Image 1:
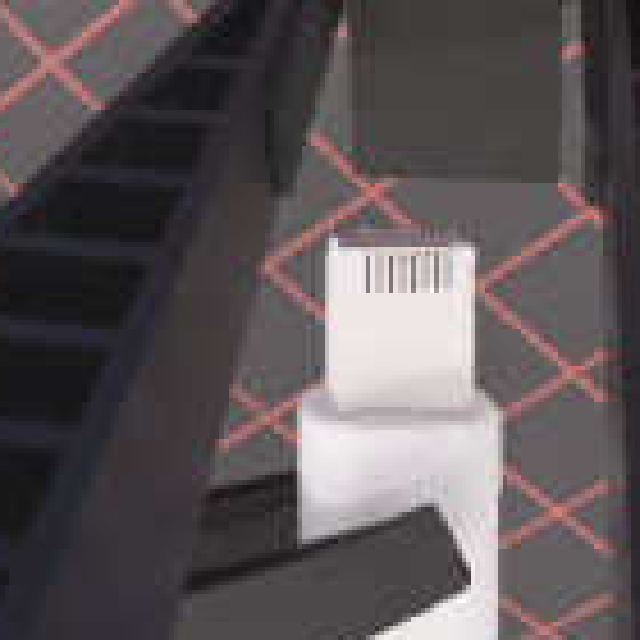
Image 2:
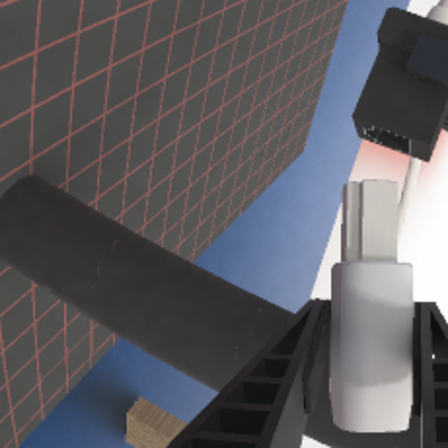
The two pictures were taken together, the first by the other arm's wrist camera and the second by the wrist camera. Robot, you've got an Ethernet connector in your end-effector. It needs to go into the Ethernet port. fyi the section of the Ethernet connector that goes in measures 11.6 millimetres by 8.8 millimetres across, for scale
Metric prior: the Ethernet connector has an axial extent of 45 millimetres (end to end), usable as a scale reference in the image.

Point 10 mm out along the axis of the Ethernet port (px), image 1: (463, 234)
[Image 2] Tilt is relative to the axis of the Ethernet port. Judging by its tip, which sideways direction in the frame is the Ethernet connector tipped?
Left
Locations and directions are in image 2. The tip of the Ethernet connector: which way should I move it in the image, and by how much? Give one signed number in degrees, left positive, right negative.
-20°
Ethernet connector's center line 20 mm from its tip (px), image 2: (371, 290)
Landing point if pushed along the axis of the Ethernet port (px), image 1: (397, 134)
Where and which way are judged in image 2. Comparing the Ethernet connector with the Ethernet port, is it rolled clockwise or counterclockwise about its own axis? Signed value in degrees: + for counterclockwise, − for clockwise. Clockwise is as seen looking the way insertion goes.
-18
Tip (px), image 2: (373, 185)
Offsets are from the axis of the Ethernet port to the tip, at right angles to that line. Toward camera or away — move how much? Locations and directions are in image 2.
5.4 mm away from the camera.
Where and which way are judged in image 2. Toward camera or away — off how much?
5.4 mm toward the camera.
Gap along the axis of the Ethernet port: 10.6 mm
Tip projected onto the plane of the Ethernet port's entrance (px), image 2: (393, 134)
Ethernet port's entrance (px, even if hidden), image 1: (462, 134)
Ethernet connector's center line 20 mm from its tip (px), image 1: (398, 452)
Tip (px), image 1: (400, 239)
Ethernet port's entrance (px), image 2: (392, 140)
